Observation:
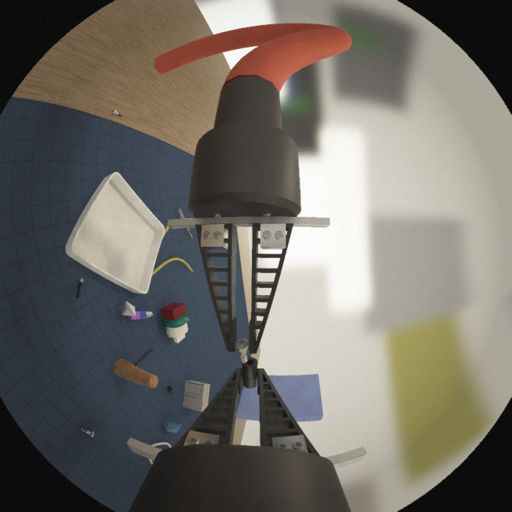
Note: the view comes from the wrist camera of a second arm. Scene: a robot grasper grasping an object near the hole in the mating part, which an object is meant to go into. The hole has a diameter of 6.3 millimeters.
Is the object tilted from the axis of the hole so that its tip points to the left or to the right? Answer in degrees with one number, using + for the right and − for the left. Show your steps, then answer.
Tip at x=243, y=360
20 mm back along its center line: x=242, y=346
If it were straight, that would be at x=243, y=342
The difference has a component of 0.8 px to the left
At about 1.29 px/mm, that's 0.8 / 1.29 = 0.6 mm
Its back end leans asin(0.6 / 20) = 2° that way, so its tip points to the right
Answer: +2

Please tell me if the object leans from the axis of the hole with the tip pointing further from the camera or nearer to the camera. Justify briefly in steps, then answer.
If it were straight, the object would be seen about 49° from end-on
It's seen about 34° from end-on
Its back end leans 49 - 34 = 15° nearer to the camera, so its tip points further from the camera
Answer: further

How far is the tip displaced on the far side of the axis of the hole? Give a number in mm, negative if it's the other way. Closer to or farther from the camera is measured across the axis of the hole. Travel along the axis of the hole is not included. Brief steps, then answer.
Tip at x=243, y=360, hole at x=249, y=361
Gap along the axis ≈ 2.6 mm
Pushed straight in, it lands at x=243, y=362
Its miss has a component of 0.8 px nearer to the camera
Scale that way ≈ 0.74 px/mm
Offset = 0.8 / 0.74 = 1.1 mm
Answer: -1.1
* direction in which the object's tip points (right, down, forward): [0.01, 0.92, 0.40]
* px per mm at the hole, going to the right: 1.2
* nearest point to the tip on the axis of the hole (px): x=249, y=359
